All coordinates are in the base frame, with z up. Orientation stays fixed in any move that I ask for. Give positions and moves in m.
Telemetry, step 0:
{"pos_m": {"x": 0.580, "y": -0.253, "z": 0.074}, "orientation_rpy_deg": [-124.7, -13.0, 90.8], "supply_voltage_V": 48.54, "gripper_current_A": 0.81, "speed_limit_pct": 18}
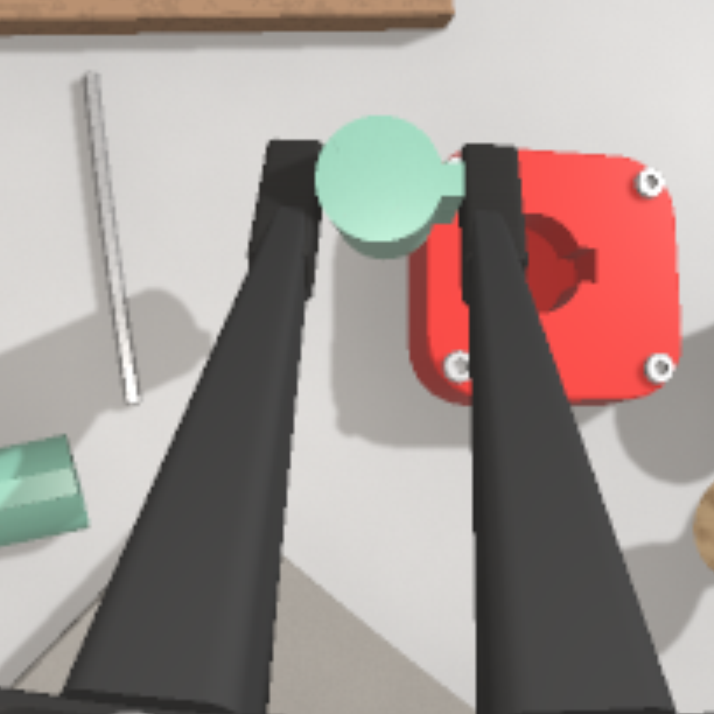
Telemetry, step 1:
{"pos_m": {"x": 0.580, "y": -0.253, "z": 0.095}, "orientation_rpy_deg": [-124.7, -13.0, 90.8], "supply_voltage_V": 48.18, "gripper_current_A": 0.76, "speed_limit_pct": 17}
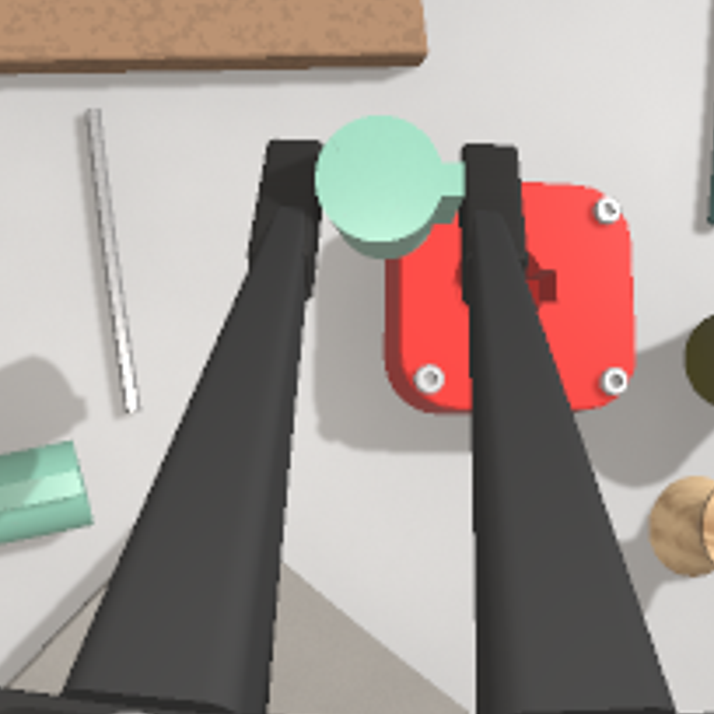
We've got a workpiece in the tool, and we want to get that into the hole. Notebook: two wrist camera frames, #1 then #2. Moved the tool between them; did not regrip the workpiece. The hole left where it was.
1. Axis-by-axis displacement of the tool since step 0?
{"x": 0.000, "y": 0.000, "z": 0.021}
